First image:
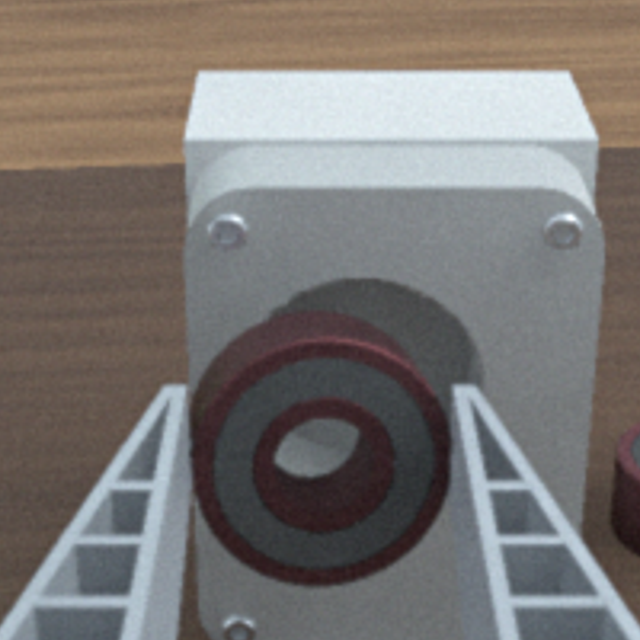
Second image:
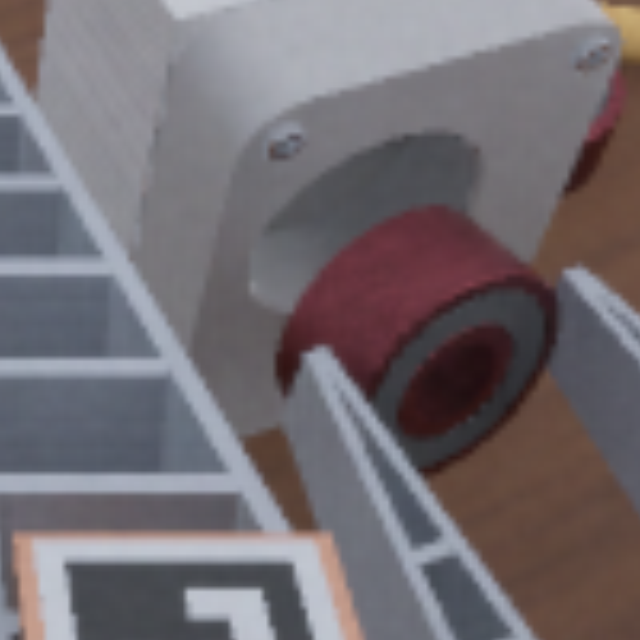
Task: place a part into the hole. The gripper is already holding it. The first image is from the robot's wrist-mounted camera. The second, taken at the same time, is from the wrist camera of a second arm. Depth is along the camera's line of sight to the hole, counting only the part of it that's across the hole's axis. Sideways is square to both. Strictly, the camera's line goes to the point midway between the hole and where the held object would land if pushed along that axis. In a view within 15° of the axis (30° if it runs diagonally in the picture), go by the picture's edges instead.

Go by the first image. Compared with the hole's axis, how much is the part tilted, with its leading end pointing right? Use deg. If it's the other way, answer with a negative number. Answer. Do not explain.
-7.1
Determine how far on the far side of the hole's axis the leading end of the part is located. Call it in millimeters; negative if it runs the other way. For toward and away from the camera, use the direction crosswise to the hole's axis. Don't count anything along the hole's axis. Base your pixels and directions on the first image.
-1.6
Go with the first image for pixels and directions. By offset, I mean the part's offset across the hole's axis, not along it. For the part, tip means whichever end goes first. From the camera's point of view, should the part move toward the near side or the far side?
Toward the far side.
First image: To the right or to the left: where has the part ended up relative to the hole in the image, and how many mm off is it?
To the left, 6.1 mm
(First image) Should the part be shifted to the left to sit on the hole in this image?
No
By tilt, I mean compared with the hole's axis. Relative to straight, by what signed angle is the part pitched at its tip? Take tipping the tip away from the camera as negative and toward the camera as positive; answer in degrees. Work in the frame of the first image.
-10.2°
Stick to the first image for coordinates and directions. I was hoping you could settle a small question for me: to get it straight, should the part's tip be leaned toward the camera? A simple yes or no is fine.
Yes
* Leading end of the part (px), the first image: (311, 431)
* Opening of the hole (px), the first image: (359, 394)
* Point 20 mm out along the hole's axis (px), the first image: (363, 472)
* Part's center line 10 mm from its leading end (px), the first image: (321, 458)
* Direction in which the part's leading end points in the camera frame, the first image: [-0.12, -0.32, 0.94]
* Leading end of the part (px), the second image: (380, 312)
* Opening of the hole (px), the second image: (366, 225)
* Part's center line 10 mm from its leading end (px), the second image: (439, 367)
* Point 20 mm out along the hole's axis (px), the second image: (457, 354)
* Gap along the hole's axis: 12.7 mm
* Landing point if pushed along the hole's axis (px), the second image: (324, 231)
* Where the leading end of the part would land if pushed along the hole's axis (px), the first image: (311, 383)
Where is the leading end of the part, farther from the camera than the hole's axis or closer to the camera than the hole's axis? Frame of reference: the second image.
Closer
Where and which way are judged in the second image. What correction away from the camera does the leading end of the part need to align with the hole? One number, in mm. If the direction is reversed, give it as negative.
+4.4
